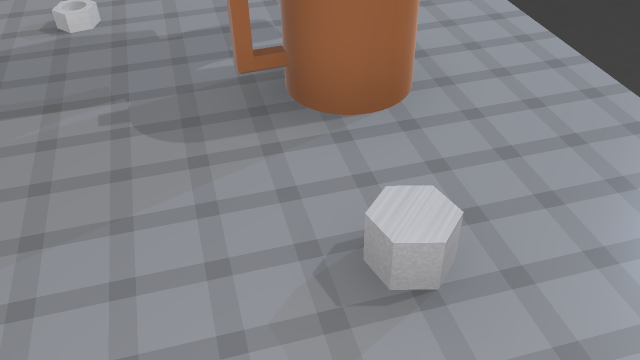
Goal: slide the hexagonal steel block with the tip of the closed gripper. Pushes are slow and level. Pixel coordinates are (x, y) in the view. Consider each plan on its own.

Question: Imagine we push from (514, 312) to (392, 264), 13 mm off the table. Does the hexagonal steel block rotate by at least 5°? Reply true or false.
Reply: true

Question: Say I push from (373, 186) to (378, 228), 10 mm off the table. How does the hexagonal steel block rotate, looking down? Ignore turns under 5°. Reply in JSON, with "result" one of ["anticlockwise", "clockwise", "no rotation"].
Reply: {"result": "anticlockwise"}

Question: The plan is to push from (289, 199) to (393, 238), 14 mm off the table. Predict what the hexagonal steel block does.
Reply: It slides, and turns counterclockwise by about 30° (seen from above).
